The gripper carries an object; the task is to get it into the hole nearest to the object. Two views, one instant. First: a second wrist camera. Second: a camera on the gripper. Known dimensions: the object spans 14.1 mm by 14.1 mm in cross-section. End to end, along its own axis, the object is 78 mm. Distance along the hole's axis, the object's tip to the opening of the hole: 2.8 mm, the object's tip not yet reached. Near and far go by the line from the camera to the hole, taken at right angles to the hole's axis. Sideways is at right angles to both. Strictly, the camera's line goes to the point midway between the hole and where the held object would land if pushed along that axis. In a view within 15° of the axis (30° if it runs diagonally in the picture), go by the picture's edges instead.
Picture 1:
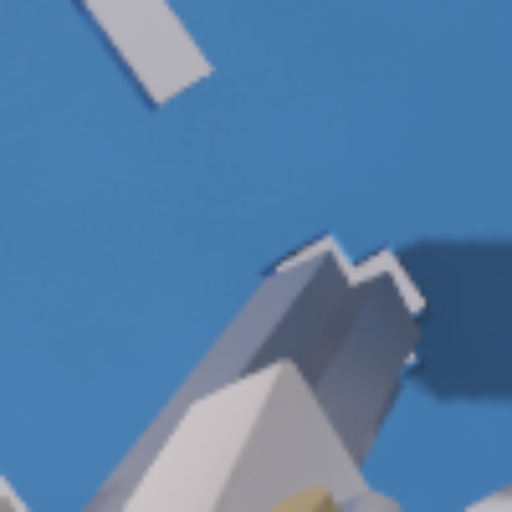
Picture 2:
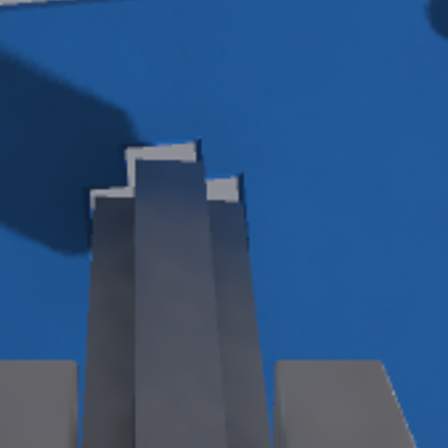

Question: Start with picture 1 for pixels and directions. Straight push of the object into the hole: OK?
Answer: No. Twist the object 7 deg anticlockwise, as seen from its rear end. Then push it straight in.
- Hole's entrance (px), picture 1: (343, 319)
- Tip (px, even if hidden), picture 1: (337, 328)
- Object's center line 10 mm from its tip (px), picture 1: (316, 362)
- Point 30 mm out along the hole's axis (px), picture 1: (280, 434)
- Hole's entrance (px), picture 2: (166, 219)
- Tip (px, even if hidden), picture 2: (166, 228)
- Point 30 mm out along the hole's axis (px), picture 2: (169, 324)
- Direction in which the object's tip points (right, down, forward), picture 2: [0.00, -0.39, 0.92]
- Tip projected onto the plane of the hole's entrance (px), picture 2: (166, 219)
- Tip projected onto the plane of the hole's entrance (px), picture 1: (342, 319)
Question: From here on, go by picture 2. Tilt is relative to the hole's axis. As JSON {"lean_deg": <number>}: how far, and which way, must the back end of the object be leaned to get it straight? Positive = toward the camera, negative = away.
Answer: {"lean_deg": 2}
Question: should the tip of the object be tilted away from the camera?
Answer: yes
